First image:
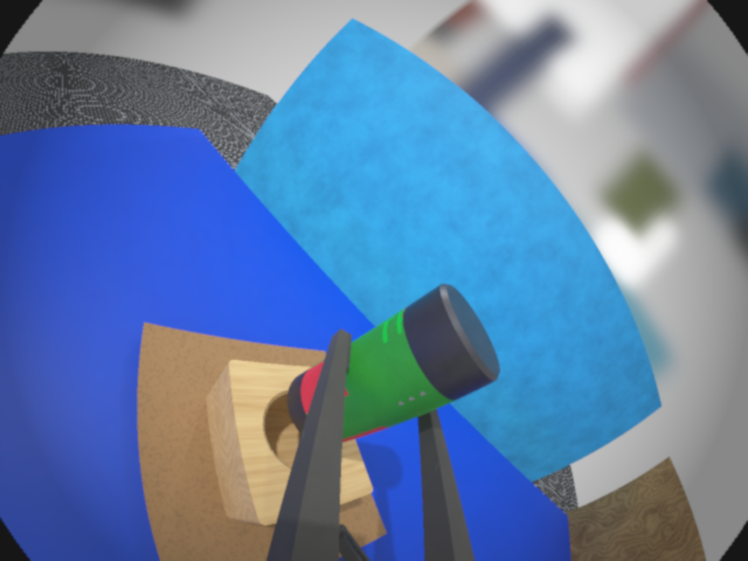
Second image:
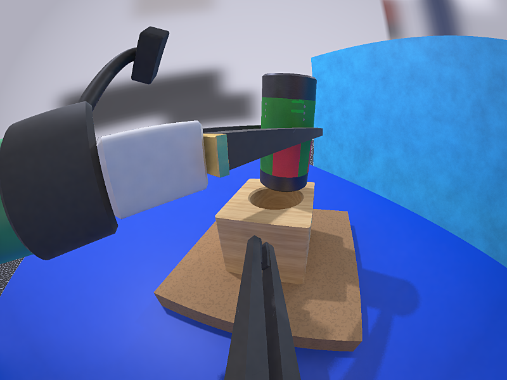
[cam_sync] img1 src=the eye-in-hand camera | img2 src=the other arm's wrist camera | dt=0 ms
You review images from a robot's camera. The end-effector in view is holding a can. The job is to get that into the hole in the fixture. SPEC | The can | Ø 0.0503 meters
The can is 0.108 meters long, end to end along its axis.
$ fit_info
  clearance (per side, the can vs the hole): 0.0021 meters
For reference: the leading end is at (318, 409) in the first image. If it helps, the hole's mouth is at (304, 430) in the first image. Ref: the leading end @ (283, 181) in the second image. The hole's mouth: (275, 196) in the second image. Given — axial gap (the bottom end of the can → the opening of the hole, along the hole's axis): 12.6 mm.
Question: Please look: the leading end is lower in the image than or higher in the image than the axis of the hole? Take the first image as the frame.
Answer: Higher
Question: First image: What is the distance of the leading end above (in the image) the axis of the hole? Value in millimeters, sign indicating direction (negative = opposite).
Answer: 8
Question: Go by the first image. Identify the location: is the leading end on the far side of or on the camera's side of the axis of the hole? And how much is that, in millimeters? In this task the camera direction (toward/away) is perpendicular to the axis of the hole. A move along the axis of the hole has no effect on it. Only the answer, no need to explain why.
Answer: 9 mm to the far side
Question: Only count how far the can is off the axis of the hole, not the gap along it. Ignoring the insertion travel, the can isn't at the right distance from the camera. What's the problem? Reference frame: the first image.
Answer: It's too far from the camera.
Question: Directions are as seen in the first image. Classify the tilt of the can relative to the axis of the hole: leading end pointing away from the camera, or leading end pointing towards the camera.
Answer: Towards
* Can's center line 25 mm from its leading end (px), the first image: (345, 397)
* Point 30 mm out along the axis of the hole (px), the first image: (331, 416)
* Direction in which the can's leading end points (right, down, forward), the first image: [-0.74, 0.54, 0.40]
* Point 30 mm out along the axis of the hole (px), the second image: (275, 168)
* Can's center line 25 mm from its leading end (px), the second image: (285, 159)
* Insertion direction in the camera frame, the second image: [0.06, 0.92, 0.39]
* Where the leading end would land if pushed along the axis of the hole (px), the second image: (283, 192)
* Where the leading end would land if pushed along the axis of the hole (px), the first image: (308, 414)
